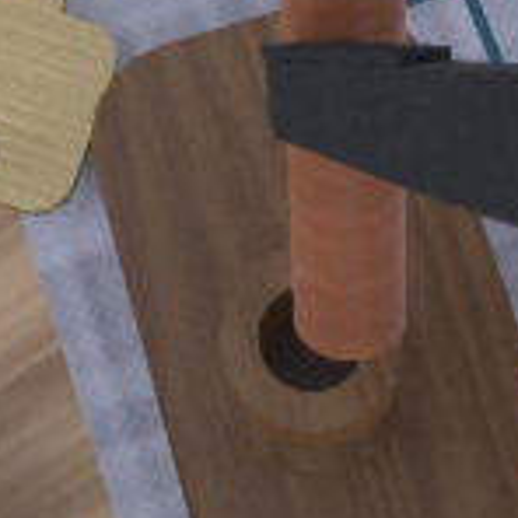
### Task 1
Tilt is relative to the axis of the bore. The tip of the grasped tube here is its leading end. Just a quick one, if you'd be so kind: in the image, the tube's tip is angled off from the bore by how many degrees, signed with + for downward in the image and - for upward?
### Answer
+34.3°
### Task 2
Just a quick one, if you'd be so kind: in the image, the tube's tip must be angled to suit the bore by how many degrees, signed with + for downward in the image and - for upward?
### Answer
-34.3°
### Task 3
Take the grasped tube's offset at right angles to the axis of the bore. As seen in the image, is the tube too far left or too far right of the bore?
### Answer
Too far right
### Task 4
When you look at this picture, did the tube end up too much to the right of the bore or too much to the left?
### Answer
right
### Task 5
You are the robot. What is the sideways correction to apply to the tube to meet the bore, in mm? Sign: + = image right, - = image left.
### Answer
-4 mm
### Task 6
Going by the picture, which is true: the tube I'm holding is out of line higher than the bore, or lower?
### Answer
lower
